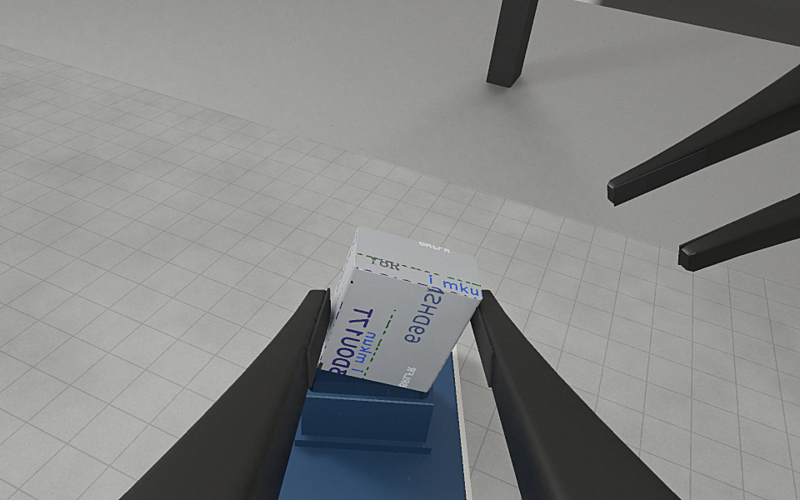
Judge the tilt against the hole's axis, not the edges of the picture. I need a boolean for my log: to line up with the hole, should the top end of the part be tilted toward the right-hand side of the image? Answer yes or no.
no
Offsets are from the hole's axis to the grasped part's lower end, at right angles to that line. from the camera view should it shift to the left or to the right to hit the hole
to the left
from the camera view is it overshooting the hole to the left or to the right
to the right
